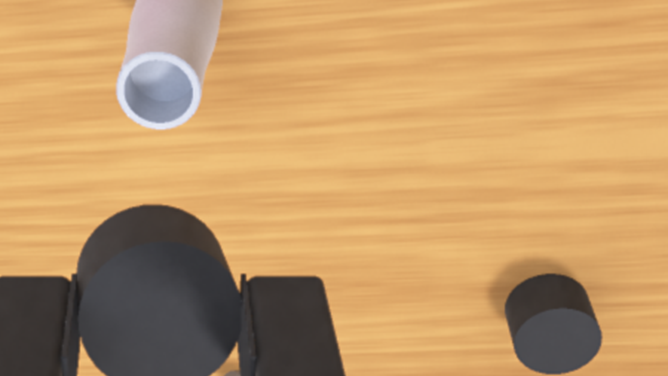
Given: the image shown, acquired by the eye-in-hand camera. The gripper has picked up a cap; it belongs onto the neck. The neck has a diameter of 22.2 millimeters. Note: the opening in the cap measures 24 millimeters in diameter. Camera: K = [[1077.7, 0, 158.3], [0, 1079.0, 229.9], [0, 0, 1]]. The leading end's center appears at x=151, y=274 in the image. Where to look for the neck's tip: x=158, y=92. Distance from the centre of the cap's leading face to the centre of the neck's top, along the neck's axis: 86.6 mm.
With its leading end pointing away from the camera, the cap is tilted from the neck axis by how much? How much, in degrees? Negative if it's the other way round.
15.6

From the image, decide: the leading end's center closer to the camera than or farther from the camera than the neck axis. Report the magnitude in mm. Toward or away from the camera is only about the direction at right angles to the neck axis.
closer, 5 mm

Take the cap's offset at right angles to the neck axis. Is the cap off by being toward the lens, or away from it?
Toward the lens, 5 mm.

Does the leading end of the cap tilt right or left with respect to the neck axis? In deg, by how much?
left, 8.4°

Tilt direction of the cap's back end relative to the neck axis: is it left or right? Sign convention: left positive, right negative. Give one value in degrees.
-8.4
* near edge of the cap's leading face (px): x=164, y=204
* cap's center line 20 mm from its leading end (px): x=160, y=318
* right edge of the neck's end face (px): x=198, y=100
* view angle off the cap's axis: 22.6°
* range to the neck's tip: 28.3 cm
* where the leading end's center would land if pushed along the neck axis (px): x=189, y=79
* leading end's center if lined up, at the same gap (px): x=110, y=289
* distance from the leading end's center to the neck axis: 9 mm
